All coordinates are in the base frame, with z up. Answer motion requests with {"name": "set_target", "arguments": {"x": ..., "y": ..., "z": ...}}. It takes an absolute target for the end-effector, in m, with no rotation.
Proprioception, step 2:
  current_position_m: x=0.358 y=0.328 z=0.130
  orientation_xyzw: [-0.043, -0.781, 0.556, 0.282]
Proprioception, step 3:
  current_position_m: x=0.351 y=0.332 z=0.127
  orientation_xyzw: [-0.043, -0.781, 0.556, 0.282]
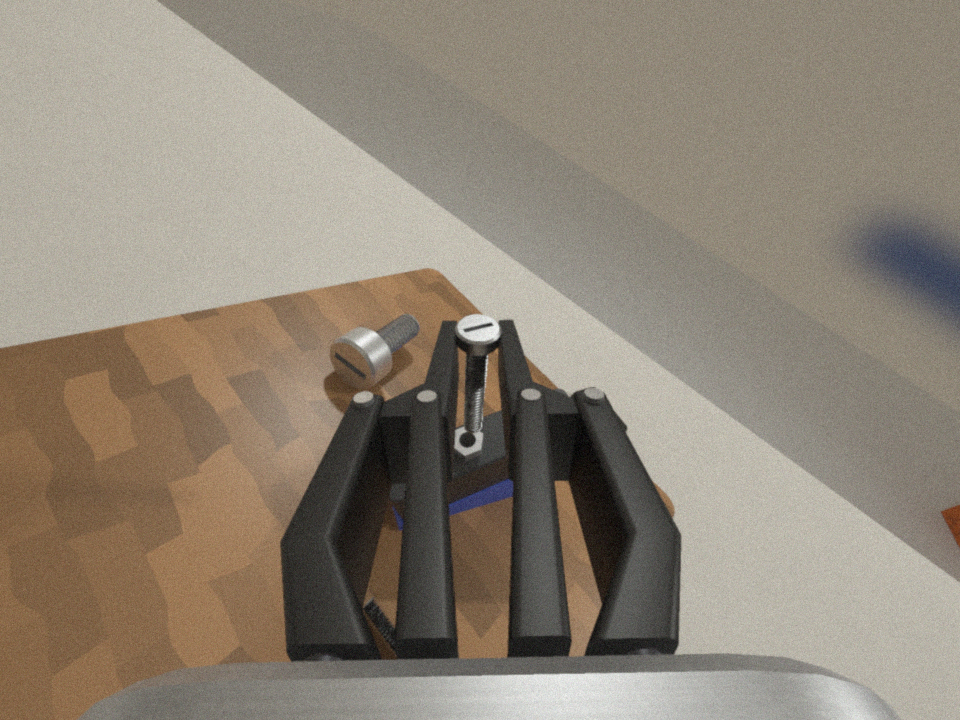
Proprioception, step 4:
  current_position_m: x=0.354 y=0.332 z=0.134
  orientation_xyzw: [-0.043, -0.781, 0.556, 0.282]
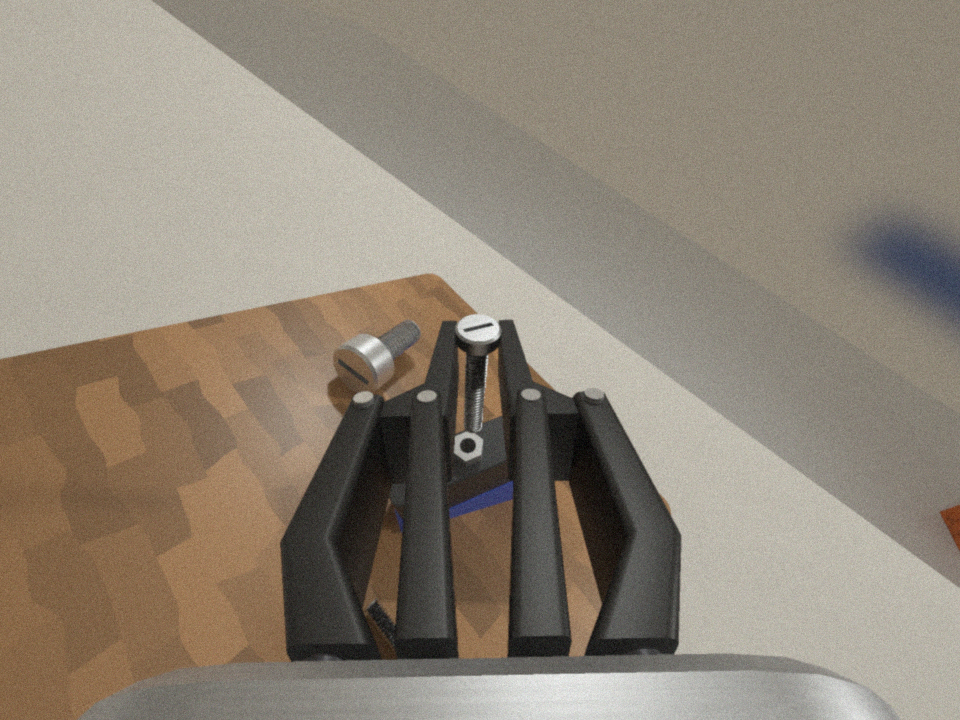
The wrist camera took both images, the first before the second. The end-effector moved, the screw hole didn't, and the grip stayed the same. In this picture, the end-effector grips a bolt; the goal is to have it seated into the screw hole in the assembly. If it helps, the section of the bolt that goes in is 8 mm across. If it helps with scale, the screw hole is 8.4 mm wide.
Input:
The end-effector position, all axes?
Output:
x=0.354 y=0.332 z=0.134

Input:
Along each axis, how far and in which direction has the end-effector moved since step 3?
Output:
x=0.003 y=0.000 z=0.007
